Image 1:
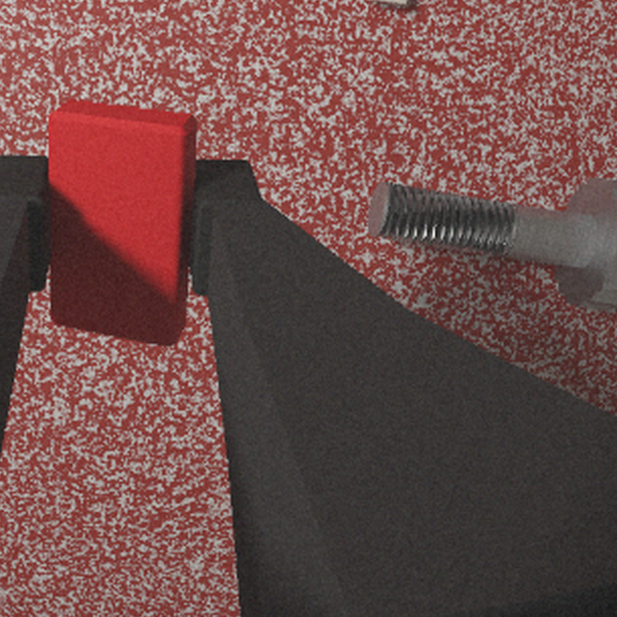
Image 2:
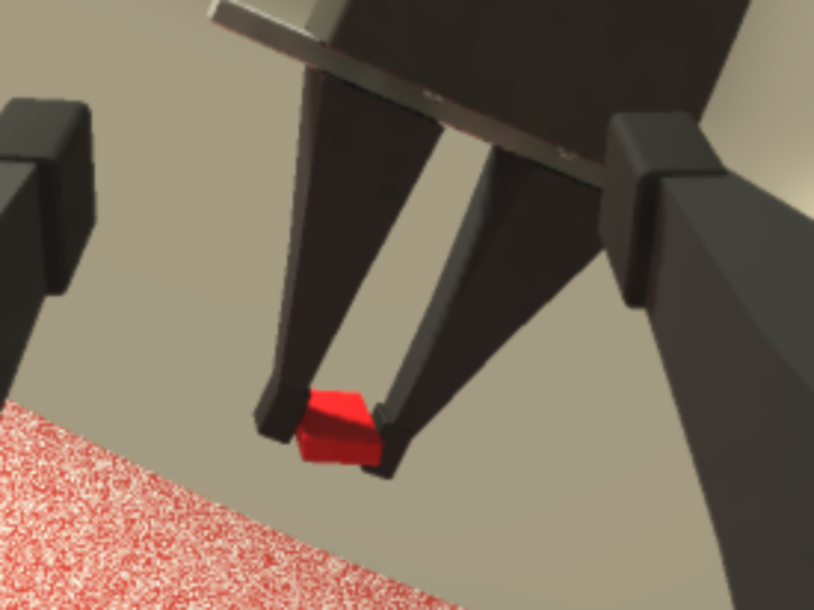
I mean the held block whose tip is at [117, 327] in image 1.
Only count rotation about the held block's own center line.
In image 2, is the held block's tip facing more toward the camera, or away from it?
toward
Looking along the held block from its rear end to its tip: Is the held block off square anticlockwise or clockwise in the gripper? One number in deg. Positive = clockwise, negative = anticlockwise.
18
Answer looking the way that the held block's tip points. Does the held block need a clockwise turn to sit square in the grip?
no
